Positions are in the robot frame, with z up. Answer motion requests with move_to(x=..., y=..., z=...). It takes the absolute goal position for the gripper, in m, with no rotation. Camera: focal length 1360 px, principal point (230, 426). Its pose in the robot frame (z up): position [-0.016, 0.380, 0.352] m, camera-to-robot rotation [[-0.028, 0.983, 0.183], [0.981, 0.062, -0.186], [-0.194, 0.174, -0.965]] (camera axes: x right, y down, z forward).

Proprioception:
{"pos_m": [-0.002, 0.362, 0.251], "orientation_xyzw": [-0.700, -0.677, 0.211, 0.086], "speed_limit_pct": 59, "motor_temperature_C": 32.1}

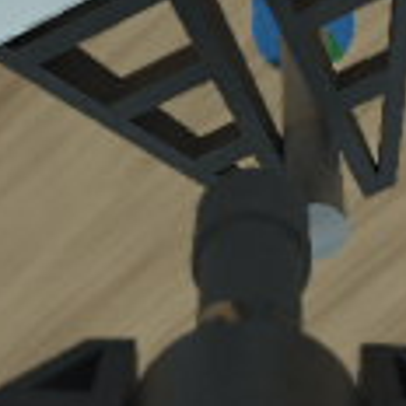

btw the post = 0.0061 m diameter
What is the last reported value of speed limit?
59%
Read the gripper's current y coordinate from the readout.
0.362 m
